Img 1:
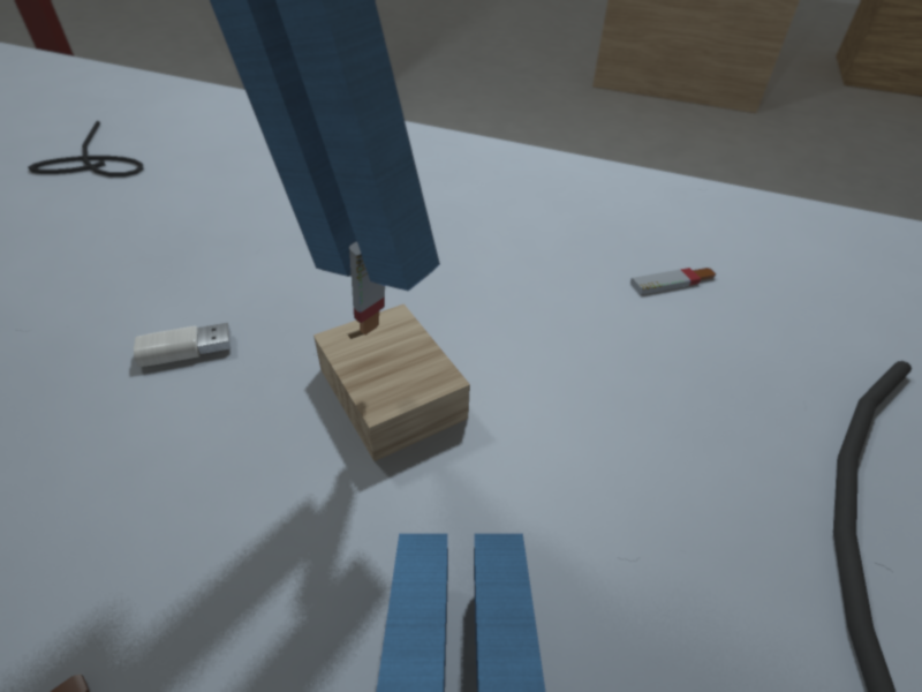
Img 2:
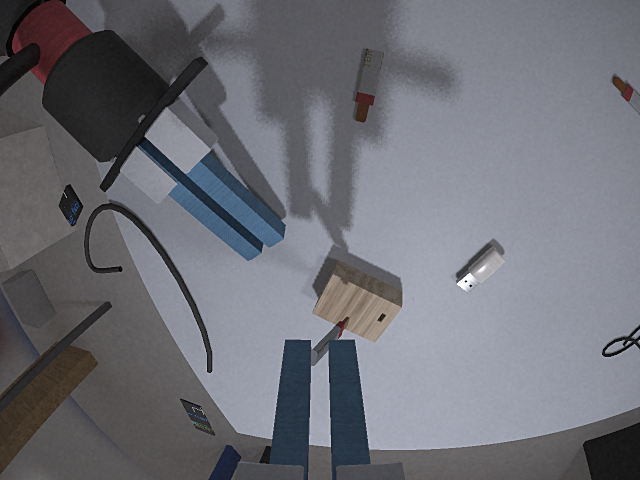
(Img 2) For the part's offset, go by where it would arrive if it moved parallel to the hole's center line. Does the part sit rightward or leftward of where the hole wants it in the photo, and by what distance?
Leftward, 20.9 mm

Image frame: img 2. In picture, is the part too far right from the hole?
No

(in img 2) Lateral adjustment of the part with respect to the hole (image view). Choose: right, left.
Right

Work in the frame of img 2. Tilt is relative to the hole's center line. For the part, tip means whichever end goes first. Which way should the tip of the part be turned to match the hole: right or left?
Left

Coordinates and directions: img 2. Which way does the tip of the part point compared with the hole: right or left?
Right

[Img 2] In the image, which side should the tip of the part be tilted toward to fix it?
Left

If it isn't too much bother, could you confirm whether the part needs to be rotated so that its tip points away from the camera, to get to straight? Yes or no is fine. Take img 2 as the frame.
No

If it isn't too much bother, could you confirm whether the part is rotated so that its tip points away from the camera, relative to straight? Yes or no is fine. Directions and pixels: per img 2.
Yes

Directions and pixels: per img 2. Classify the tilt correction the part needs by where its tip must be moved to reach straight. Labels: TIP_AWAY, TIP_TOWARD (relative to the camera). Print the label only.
TIP_TOWARD

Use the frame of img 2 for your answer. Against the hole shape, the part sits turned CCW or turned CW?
CCW

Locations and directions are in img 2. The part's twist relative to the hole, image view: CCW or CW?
CCW

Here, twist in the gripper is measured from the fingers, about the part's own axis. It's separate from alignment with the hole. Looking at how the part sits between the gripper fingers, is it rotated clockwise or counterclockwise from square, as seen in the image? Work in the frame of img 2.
Clockwise

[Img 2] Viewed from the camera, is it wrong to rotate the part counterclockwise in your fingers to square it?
No

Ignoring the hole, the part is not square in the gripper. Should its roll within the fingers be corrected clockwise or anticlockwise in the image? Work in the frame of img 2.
Anticlockwise

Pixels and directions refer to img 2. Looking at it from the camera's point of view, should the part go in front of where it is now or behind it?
behind

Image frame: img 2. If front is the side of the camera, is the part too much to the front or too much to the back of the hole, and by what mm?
Too much to the front, 10.9 mm.

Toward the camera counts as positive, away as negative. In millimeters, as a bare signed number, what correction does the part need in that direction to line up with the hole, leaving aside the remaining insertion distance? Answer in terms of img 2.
-10.9
